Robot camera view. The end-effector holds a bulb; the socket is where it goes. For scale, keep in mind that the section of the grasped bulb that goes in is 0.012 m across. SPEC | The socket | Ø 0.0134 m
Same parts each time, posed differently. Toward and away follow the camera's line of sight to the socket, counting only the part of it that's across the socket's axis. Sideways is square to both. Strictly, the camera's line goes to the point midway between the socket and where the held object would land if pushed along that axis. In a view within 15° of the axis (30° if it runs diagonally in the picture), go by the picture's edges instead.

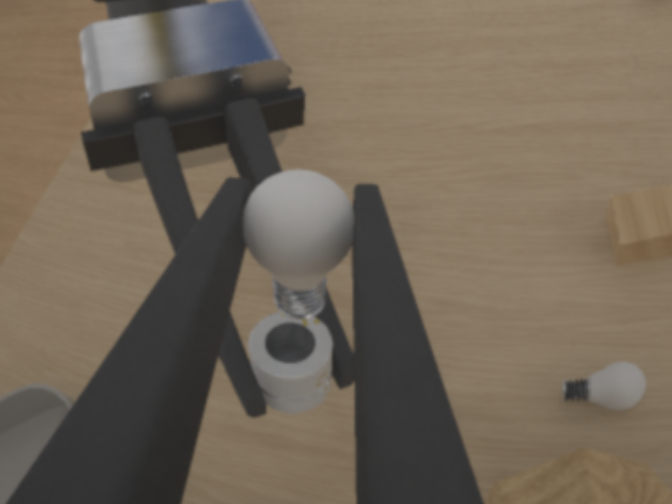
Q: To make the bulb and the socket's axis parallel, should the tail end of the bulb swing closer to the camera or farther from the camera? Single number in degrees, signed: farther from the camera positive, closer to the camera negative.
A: -1

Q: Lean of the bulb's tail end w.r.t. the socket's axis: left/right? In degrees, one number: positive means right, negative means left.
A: 1
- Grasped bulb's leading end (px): (299, 300)

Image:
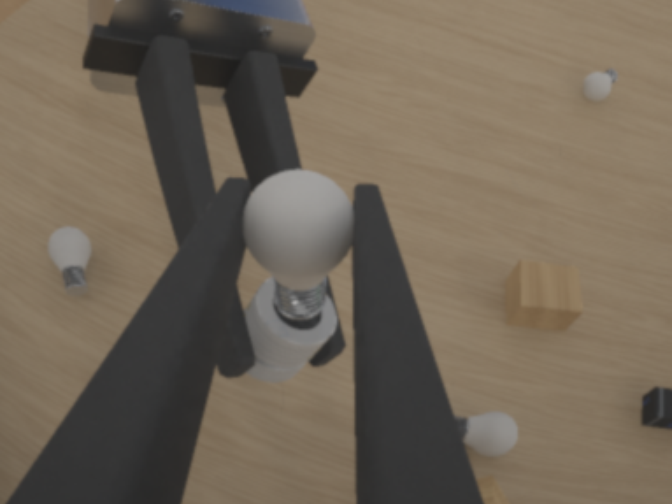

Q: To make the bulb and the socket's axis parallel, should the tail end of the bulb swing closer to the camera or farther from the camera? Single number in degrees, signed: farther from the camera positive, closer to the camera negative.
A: 11

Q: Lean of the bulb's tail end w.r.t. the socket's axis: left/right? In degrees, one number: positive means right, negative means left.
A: -21
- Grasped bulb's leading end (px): (299, 300)

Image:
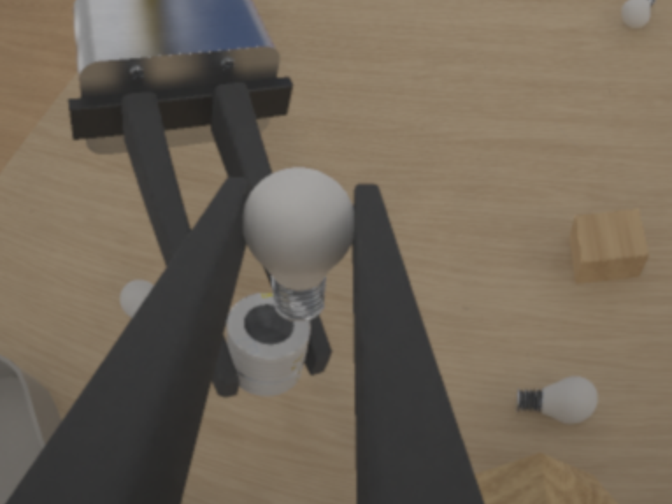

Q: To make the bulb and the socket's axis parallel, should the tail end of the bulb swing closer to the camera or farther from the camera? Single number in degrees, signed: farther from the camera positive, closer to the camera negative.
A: -3

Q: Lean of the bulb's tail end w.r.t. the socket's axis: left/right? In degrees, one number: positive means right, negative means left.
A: -6
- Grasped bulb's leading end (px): (299, 302)

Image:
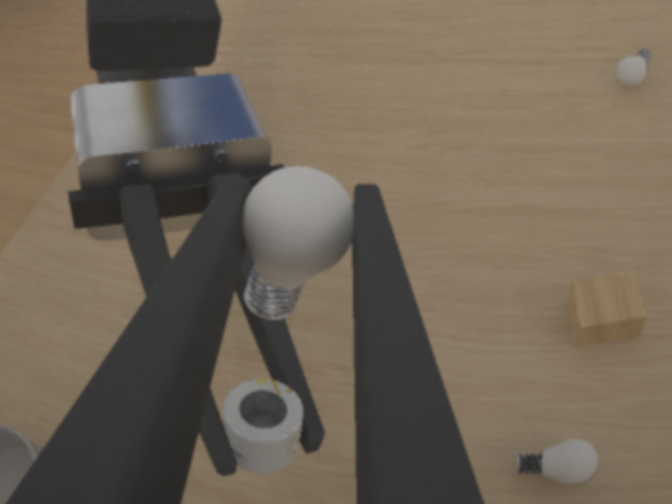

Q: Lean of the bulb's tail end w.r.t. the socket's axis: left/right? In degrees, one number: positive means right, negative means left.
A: 11
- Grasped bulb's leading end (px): (269, 301)

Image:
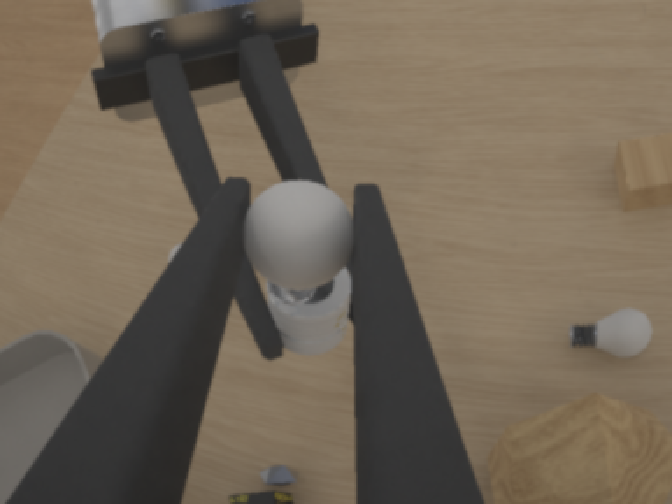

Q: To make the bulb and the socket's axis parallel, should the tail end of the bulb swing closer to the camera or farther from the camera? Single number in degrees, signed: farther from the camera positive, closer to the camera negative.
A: 10

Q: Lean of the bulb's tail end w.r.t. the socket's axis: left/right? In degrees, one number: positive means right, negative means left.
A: 4
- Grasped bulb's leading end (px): (291, 283)

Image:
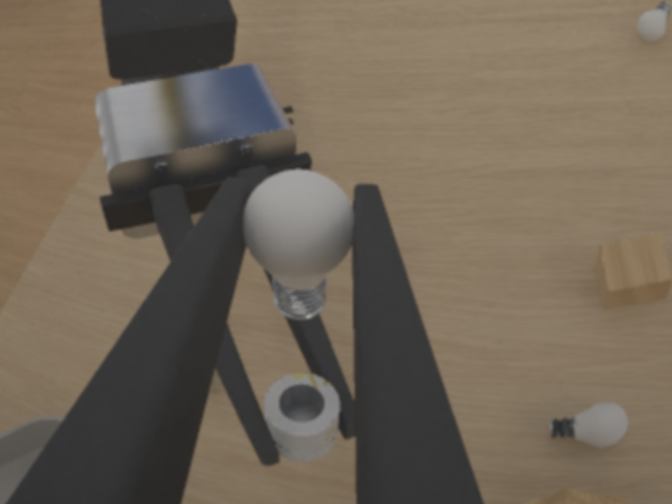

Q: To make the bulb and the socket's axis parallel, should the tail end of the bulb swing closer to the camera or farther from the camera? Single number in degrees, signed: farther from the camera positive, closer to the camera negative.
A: 0

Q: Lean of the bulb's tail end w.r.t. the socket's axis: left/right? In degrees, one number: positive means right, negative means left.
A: 0
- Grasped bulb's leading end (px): (299, 300)

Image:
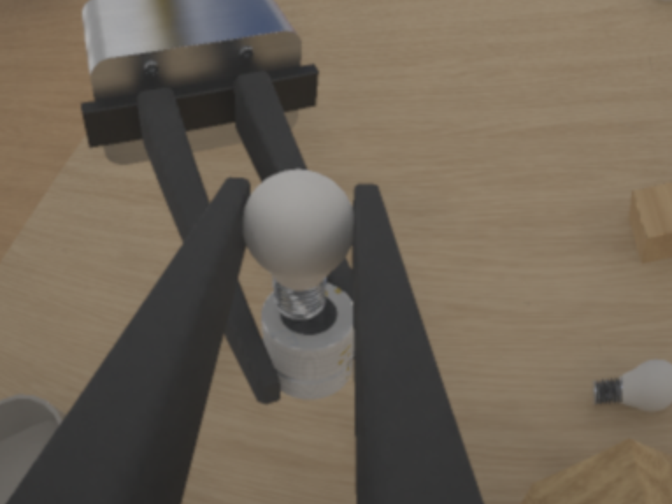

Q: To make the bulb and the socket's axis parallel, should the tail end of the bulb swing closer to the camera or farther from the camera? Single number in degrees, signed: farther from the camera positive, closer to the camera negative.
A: 3

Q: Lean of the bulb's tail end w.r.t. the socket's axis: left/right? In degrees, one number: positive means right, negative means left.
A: 0
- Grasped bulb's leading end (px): (299, 300)

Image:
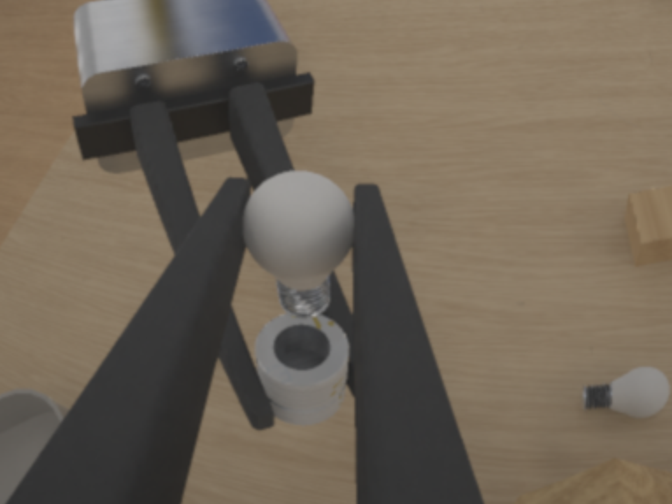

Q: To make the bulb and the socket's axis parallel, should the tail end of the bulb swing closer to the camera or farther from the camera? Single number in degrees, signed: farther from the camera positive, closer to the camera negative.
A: 1

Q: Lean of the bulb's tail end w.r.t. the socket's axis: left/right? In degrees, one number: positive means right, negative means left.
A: -2
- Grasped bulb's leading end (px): (304, 299)
